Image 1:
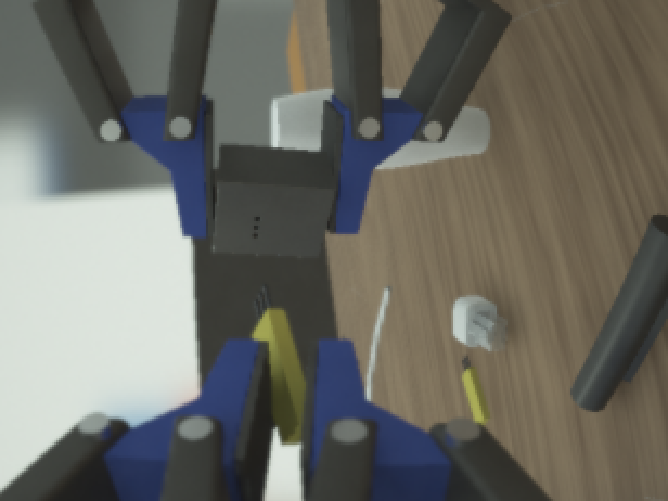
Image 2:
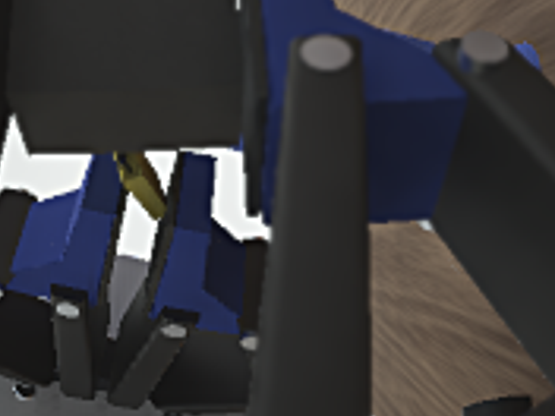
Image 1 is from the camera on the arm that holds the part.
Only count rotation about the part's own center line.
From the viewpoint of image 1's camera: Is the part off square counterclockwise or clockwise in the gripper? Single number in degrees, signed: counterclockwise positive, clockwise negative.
-28

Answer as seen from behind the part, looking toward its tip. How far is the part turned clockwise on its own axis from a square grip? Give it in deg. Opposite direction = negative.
28

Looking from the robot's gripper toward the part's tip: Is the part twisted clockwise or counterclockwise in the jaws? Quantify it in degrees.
clockwise, 28 degrees

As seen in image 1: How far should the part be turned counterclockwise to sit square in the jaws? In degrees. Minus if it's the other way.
28

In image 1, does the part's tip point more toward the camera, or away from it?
away
